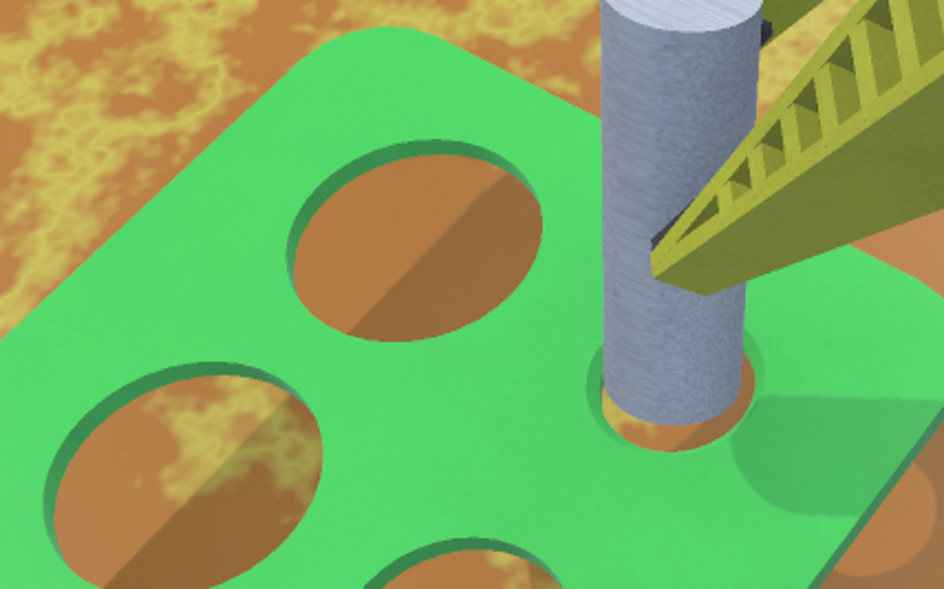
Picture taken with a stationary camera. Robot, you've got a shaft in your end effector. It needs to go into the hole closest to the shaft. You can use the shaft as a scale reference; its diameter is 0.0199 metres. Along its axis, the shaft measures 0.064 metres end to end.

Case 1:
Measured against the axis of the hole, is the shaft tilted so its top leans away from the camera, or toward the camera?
Away

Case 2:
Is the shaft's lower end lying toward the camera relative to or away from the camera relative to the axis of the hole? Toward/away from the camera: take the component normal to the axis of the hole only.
Toward

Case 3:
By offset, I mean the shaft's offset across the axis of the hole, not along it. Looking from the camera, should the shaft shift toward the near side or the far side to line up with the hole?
Far side

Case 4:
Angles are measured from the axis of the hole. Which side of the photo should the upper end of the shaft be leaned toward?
The left.

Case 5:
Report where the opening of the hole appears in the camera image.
[675, 379]

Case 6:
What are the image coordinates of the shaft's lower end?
[672, 380]

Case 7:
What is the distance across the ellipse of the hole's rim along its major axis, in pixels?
158

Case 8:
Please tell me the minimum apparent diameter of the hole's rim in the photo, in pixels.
128

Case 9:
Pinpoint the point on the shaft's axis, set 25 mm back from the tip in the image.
[676, 243]

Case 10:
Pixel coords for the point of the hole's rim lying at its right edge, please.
[751, 358]

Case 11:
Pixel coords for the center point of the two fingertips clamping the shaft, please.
[668, 178]

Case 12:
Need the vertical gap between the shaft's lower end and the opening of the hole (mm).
13

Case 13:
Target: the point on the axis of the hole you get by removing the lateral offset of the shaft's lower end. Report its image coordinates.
[661, 330]

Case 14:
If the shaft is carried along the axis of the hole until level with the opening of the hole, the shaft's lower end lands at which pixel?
[686, 428]

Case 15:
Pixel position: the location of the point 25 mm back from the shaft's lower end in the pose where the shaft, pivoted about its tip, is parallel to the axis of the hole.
[643, 279]

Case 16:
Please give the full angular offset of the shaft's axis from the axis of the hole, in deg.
18
